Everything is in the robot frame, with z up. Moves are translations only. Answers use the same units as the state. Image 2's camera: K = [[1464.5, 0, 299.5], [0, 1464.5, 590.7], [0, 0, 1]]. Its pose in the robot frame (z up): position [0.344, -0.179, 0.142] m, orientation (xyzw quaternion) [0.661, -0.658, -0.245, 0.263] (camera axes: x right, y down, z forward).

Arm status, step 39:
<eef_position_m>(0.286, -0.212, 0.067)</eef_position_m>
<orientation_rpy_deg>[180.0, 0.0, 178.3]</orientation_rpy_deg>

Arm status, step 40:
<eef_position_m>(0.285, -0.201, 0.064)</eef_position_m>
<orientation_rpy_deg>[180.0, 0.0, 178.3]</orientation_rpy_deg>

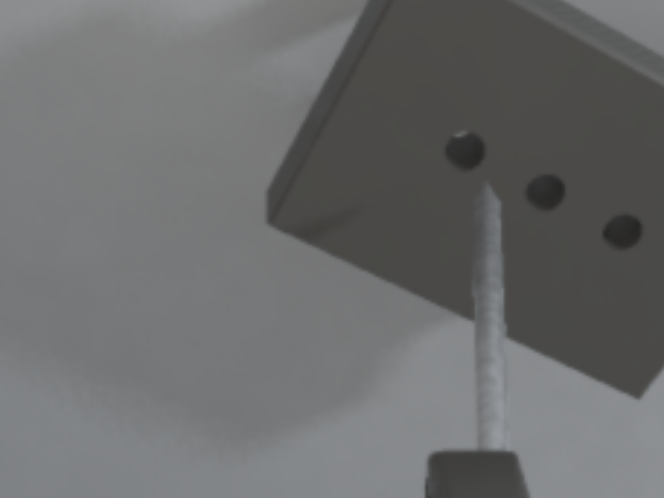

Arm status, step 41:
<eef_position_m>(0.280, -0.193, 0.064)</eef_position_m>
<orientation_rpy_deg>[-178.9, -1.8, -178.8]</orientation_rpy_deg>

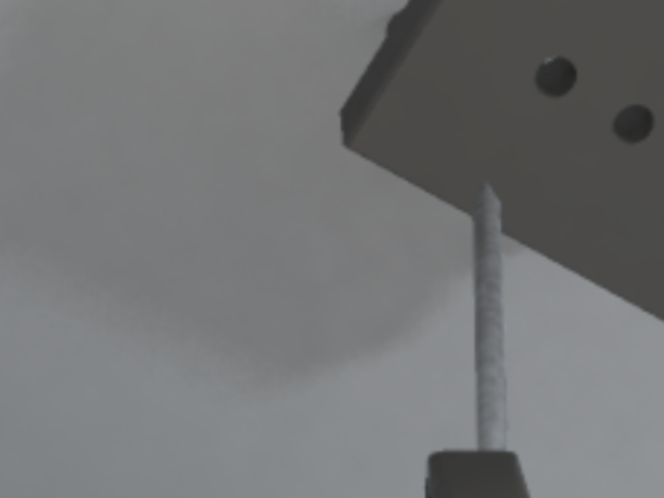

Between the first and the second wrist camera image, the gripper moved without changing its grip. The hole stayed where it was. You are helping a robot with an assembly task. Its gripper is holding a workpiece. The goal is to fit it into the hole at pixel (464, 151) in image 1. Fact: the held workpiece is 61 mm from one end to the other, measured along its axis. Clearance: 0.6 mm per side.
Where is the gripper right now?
(0.280, -0.193, 0.064)

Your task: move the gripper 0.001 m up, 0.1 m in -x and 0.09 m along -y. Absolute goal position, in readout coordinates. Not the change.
(0.180, -0.283, 0.065)

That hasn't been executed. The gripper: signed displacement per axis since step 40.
(-0.005, 0.008, 0.000)
